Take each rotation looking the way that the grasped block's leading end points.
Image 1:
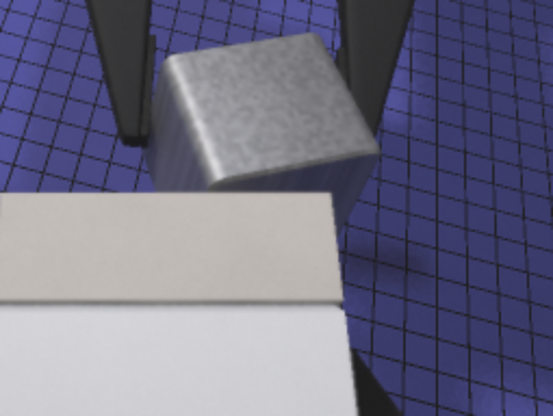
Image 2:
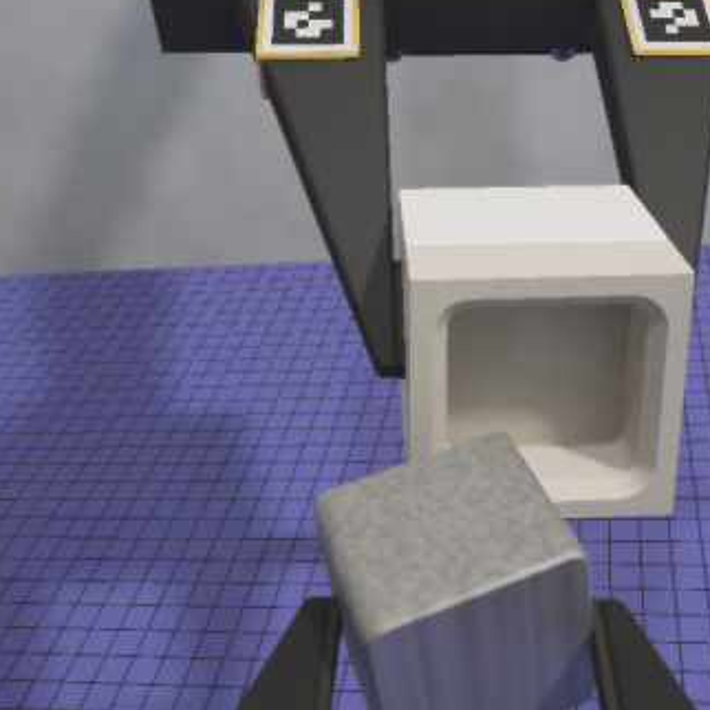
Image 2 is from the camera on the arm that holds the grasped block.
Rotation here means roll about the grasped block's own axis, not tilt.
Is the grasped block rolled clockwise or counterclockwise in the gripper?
Counterclockwise

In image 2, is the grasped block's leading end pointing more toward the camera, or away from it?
Away
